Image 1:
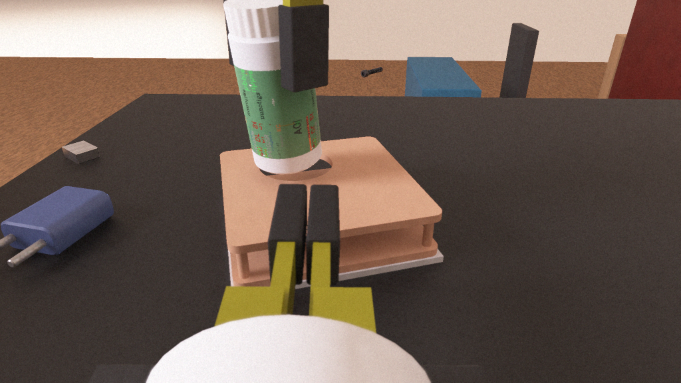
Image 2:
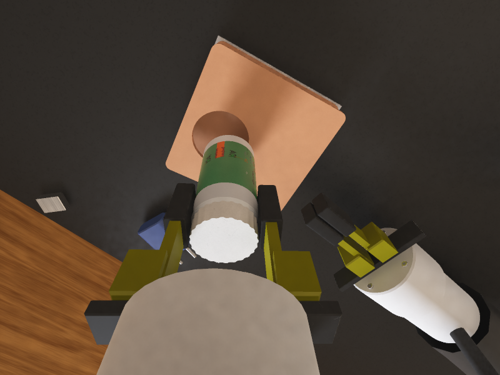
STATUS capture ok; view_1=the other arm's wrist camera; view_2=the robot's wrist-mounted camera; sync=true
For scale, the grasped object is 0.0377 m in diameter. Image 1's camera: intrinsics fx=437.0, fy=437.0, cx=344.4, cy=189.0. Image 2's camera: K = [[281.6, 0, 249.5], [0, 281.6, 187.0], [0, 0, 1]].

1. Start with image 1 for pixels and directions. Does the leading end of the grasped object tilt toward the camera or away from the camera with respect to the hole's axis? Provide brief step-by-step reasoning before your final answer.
If it were straight, the grasped object would be seen about 66° from end-on
It's seen about 60° from end-on
Its back end leans 66 - 60 = 6° toward the camera, so its leading end points away from the camera
Final answer: away
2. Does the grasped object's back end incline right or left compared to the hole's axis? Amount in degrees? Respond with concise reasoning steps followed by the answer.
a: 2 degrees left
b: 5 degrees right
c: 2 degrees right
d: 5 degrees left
Leading end at (288, 157)
50 mm back along its center line: (275, 71)
If it were straight, that would be at (283, 67)
The difference has a component of 8.0 px left
At about 2.02 px/mm, that's 8.0 / 2.02 = 4.0 mm
Its back end leans asin(4.0 / 50) = 5° that way, so its leading end points right
Final answer: d
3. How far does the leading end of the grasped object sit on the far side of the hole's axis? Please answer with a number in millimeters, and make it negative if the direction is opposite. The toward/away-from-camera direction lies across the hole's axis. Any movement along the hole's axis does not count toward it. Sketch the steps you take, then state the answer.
Image 1: leading end at (288, 157), hole at (296, 164)
Image 2: leading end at (229, 156), hole at (220, 139)
Let g be the gap along the axis, d the offset away from image 1's camera, and s the offset to the right in image 1
s ≈ -3.9 mm
In image 1 it looks 3.7 mm out along the axis: 0.91 g + 0.42 d = 3.7
In image 2 it looks 9.6 mm across the axis (right is positive): -0.95 d + 0.31 s = 9.6
Solving: g = 9.3 mm, d = -11.4 mm
Final answer: -11.4
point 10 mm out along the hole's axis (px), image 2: (219, 144)
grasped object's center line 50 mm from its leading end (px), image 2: (226, 199)
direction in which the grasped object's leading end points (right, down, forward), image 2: [-0.03, -0.62, 0.78]
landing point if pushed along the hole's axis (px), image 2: (230, 151)
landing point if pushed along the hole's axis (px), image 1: (289, 172)
